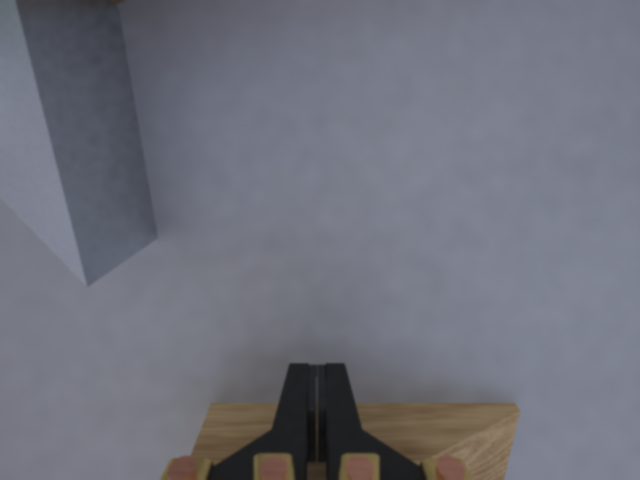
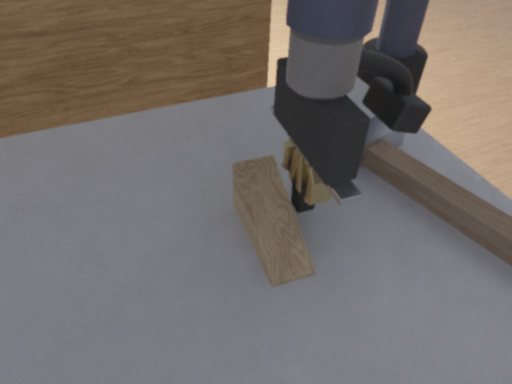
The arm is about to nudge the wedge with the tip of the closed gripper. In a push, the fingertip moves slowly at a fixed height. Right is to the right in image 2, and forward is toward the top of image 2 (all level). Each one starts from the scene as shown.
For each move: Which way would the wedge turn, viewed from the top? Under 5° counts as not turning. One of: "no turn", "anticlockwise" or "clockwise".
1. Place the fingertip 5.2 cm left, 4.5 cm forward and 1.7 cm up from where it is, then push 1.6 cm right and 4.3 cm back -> no turn
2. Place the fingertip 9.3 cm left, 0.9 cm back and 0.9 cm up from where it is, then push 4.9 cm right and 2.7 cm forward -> clockwise
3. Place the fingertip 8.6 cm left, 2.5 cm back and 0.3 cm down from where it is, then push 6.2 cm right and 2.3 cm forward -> clockwise
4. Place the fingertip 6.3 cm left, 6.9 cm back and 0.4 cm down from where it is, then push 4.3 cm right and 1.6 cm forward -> anticlockwise
